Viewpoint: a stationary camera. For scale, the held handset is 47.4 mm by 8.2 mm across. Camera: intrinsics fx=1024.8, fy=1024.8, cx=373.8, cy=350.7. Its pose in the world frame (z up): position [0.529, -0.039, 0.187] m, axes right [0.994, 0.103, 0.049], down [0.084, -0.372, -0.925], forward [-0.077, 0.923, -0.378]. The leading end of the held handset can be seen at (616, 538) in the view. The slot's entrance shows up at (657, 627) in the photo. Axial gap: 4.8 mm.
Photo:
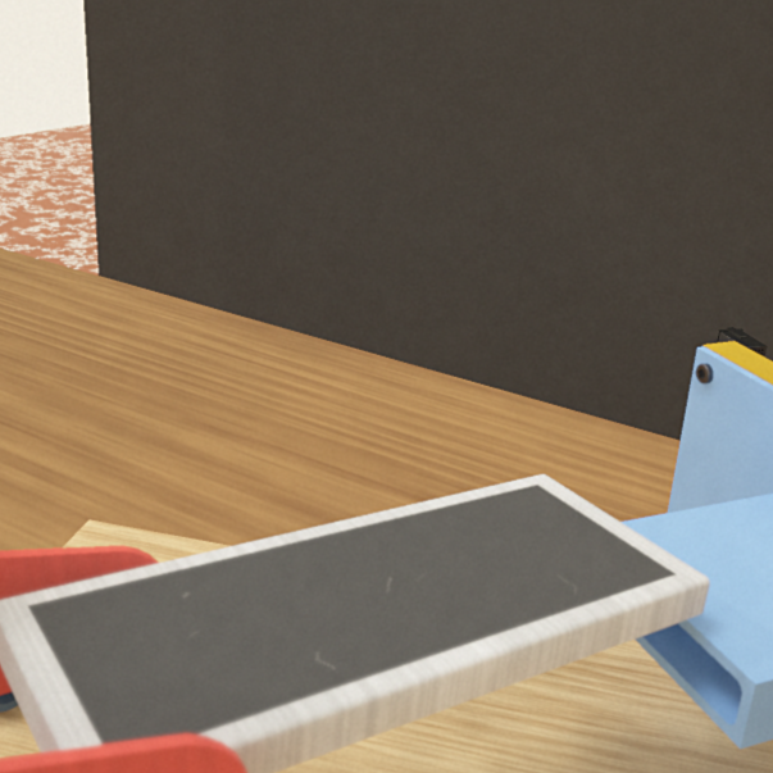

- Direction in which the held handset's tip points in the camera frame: [0.84, -0.11, 0.54]
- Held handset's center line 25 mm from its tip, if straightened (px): (509, 559)

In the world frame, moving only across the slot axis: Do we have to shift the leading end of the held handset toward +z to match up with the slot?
No
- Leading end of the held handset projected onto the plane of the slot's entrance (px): (635, 534)

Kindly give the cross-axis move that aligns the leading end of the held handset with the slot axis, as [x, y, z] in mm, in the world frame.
[5.2, -10.0, -15.3]

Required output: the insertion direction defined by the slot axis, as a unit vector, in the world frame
[0.89, 0.46, 0.00]

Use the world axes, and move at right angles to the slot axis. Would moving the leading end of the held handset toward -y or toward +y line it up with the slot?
-y

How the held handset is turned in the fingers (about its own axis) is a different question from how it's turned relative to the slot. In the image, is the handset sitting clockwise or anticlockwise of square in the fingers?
clockwise

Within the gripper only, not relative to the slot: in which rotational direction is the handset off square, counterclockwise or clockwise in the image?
Clockwise

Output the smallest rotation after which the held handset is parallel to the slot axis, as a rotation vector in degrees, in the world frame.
[2, -3, -11]

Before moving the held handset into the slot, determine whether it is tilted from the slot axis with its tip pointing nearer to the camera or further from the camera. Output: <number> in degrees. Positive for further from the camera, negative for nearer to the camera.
11
